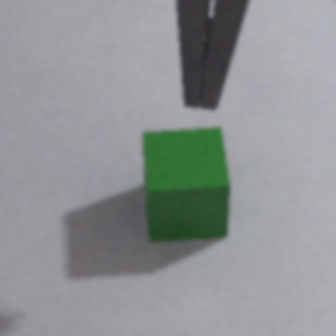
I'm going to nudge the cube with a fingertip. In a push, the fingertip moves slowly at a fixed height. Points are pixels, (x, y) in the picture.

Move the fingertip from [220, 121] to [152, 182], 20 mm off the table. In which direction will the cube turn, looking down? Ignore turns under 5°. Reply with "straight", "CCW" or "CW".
CCW
